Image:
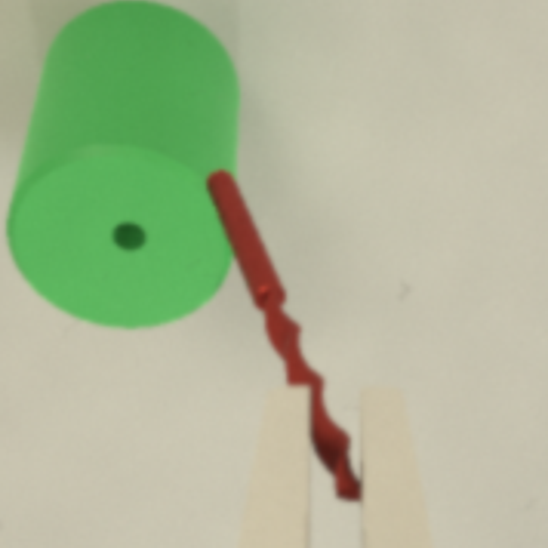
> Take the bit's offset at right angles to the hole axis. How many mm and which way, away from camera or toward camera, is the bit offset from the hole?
13 mm toward the camera.
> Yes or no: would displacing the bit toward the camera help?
No
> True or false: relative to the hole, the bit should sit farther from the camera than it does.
True
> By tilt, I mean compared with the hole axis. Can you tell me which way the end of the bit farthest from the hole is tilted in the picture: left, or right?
Right
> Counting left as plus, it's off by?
-10 mm
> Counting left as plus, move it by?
10 mm
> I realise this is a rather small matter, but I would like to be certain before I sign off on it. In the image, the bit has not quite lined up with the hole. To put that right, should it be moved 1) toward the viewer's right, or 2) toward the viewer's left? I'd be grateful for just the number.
2
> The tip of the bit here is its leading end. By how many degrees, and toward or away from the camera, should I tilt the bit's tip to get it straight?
6 degrees, toward the camera.
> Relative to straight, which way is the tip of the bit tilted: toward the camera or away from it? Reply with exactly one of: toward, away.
away
